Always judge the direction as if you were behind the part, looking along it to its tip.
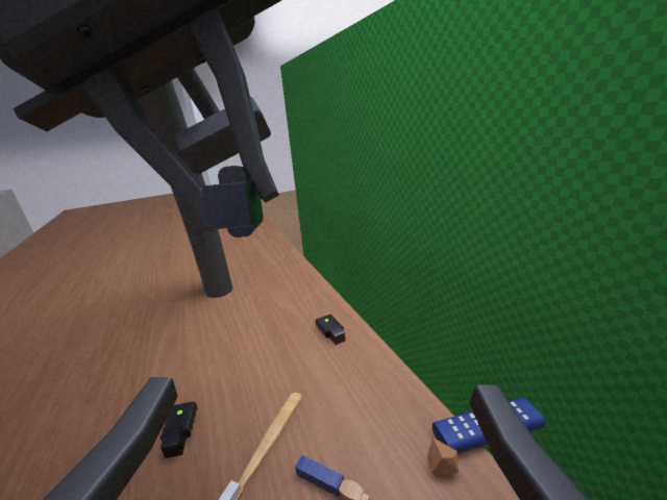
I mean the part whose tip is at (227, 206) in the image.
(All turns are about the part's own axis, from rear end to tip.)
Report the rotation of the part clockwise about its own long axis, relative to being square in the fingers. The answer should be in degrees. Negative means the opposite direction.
-23

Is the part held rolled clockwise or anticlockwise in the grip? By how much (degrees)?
23 degrees anticlockwise

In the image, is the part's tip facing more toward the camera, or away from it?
toward
